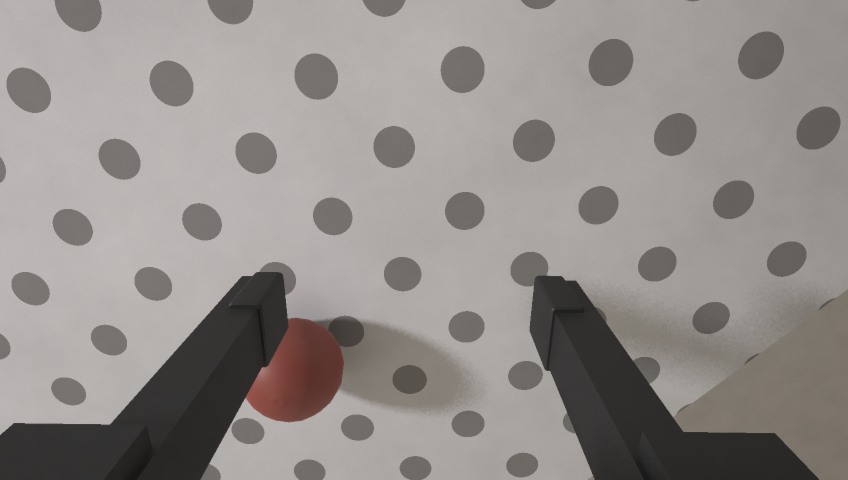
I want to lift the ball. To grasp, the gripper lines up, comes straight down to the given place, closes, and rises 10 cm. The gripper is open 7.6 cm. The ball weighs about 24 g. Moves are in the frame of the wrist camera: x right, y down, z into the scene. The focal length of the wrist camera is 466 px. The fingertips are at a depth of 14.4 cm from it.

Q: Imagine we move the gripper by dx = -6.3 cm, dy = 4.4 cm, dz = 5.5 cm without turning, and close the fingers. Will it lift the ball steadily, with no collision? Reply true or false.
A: true

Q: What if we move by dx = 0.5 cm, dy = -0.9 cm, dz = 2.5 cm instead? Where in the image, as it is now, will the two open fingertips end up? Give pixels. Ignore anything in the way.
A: (319, 266) and (528, 269)

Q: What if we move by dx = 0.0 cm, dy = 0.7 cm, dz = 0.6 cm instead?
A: (292, 321) and (527, 324)

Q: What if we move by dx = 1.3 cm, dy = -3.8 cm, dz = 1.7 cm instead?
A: (338, 183) and (557, 186)

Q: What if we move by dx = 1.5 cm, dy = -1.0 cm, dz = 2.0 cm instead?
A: (344, 264) and (559, 267)

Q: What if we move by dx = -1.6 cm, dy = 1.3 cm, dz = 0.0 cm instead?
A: (233, 342) and (478, 345)

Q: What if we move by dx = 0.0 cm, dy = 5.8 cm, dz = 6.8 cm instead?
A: (330, 408) and (497, 410)

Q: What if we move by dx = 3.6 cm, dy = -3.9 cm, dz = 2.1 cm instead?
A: (405, 183) and (619, 186)

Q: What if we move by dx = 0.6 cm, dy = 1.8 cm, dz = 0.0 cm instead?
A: (307, 360) and (552, 364)
